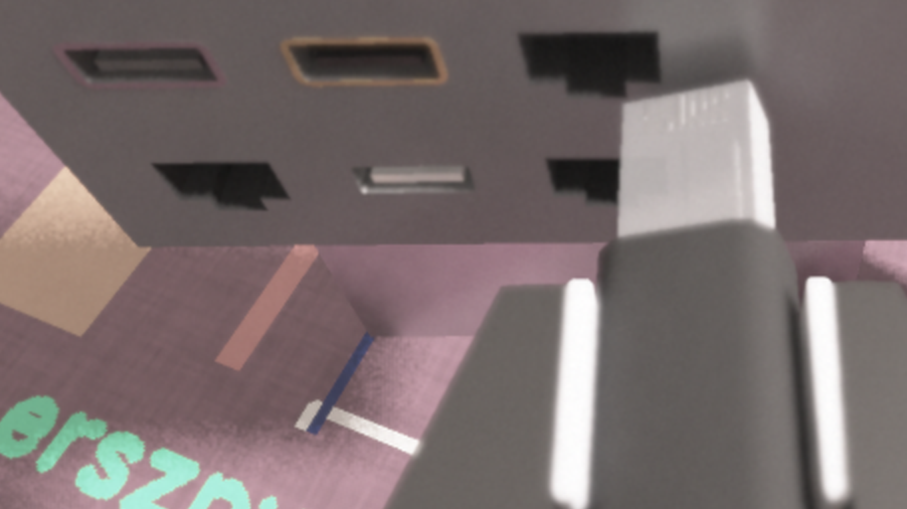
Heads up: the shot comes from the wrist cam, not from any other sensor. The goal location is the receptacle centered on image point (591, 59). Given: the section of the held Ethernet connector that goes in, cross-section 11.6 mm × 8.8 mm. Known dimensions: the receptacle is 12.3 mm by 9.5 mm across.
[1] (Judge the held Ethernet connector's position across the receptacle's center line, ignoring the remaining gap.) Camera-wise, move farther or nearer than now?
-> Nearer

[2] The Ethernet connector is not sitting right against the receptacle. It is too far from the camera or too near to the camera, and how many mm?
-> Too far from the camera, by 4 mm.

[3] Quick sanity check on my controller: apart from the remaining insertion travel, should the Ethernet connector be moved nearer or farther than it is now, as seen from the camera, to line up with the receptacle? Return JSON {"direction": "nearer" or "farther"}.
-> {"direction": "nearer"}

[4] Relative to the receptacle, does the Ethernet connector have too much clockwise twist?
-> No.

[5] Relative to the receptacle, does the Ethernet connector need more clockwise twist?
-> Yes.

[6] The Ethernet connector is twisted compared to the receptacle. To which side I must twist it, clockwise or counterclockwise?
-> Clockwise

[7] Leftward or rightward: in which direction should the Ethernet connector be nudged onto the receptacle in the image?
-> Leftward
